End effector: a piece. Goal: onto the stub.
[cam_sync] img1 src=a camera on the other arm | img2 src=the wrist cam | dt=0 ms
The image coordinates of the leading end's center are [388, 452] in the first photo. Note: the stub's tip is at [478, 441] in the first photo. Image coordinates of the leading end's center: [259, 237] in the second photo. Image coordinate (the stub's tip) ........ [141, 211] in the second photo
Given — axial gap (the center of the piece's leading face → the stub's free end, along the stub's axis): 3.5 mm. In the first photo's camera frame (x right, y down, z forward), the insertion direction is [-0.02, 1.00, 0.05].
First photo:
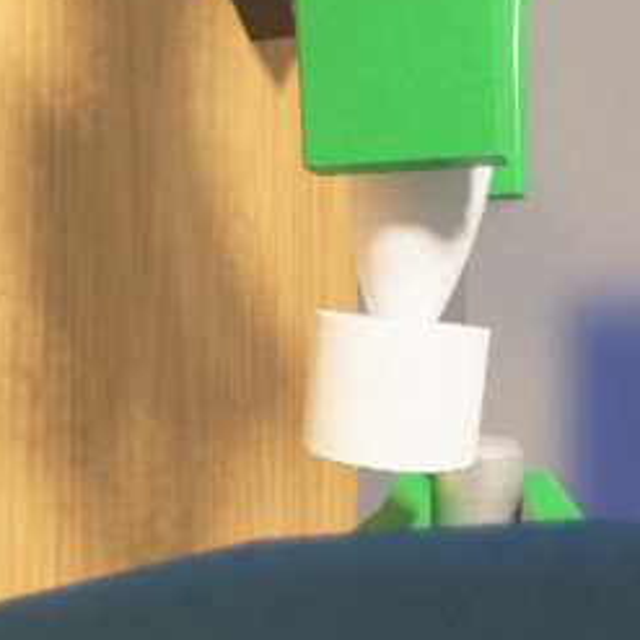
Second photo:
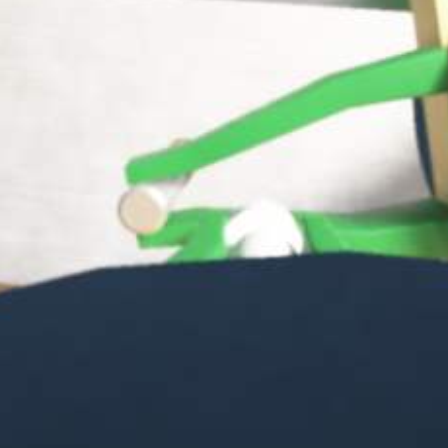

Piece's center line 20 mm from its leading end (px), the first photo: [406, 280]
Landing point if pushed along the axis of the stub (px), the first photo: [388, 481]

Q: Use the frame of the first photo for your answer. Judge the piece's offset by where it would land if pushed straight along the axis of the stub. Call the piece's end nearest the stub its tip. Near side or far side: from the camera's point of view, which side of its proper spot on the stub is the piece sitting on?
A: Near side

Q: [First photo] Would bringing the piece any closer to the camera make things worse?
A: Yes
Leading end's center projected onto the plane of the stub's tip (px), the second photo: [259, 233]
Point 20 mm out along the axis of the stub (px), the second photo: [125, 231]
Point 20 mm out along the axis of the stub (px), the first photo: [481, 314]

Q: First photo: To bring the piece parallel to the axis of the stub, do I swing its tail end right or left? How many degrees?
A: 5° left

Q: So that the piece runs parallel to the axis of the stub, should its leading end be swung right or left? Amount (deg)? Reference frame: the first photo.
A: 5° right
